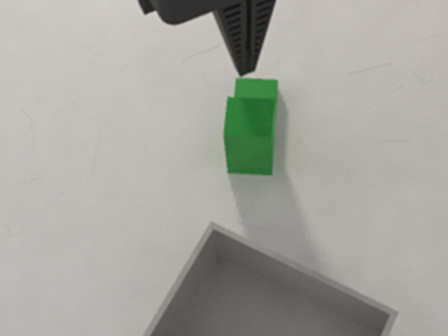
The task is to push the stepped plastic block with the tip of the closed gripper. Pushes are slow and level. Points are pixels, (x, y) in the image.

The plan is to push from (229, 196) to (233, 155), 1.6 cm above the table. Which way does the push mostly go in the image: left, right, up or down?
up

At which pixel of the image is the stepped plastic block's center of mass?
(251, 130)

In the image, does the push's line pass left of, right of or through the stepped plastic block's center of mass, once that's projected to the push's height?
Left of it

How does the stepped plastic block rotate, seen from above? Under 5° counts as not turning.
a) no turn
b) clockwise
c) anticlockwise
b
